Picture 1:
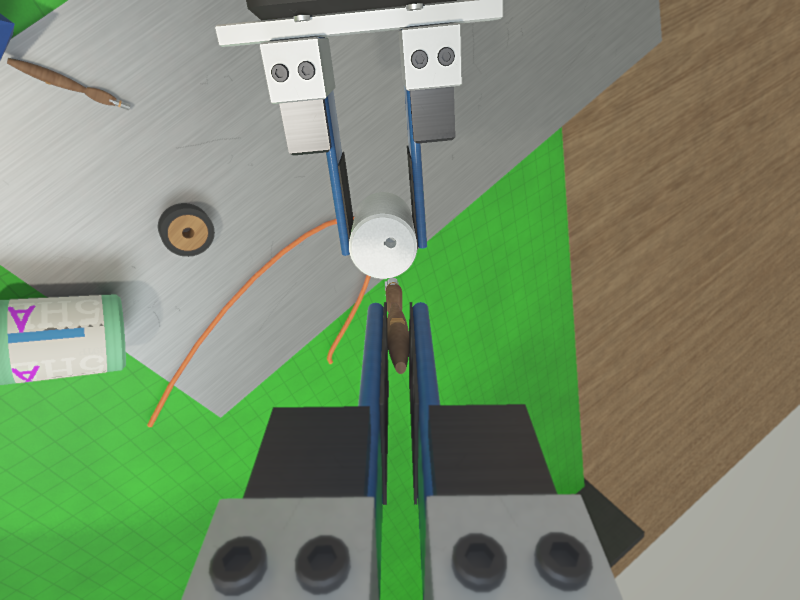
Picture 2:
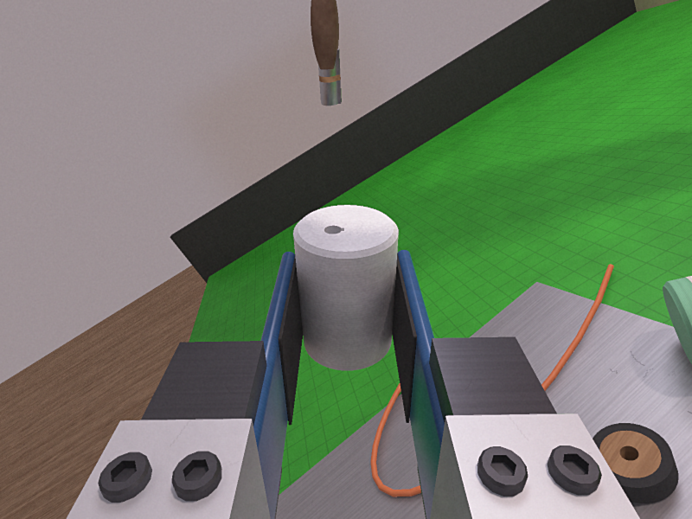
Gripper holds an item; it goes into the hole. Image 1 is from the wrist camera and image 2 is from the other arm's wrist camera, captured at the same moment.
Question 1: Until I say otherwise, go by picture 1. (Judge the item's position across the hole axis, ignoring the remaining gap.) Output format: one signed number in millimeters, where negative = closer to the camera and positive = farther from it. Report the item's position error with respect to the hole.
4.0

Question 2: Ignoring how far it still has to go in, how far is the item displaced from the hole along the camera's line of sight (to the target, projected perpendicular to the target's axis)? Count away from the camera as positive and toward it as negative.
+4.0 mm

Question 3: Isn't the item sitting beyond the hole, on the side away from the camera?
Yes

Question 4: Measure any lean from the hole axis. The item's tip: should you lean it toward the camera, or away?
toward
